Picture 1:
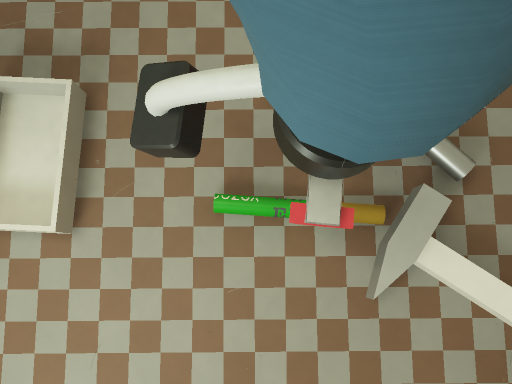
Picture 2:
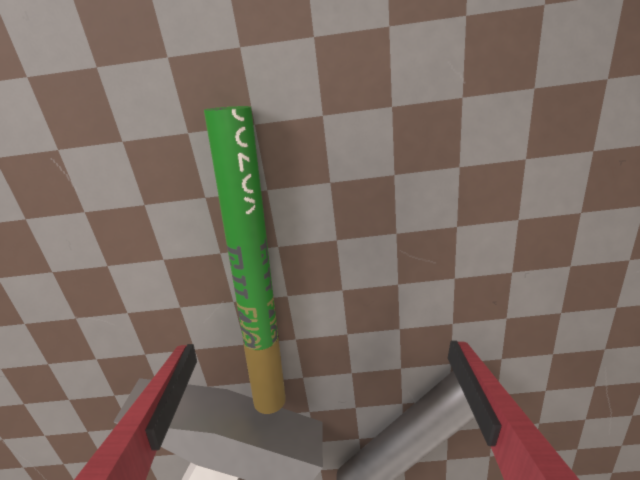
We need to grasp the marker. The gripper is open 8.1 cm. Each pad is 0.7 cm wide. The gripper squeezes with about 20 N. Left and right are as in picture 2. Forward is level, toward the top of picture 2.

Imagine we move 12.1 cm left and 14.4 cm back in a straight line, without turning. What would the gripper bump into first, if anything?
Nothing
